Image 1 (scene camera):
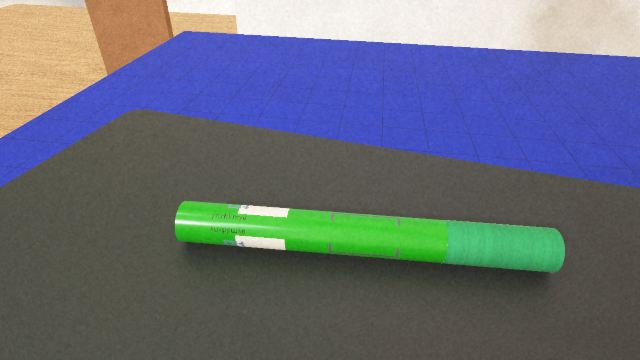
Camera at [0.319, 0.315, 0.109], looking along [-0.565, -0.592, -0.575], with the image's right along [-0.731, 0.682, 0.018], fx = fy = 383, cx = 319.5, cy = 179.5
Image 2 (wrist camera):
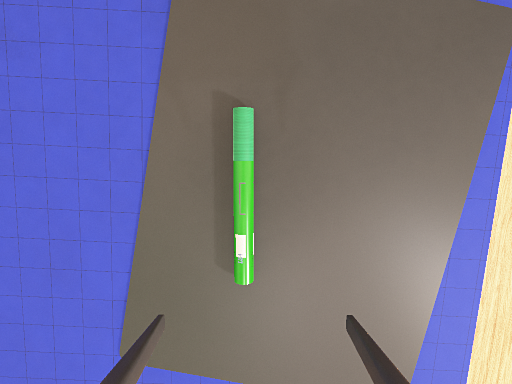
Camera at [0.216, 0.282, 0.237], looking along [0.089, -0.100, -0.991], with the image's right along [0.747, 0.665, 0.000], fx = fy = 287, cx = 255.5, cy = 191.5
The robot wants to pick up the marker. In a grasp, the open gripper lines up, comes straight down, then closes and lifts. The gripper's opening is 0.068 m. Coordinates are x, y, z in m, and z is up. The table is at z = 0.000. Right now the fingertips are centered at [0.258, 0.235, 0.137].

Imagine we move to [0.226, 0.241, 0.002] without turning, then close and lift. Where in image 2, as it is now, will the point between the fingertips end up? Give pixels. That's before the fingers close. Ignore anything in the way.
[231, 197]

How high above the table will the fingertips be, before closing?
0.002 m

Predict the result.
It's held firmly, and lifts cleanly.

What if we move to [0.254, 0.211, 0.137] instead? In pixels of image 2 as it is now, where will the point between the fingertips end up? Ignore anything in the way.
[206, 358]

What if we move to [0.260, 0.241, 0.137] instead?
[270, 313]

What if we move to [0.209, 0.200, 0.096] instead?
[139, 263]

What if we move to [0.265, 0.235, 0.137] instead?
[269, 332]

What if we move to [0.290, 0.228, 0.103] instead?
[293, 332]

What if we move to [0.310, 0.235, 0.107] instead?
[333, 351]

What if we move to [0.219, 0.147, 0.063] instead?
[120, 313]
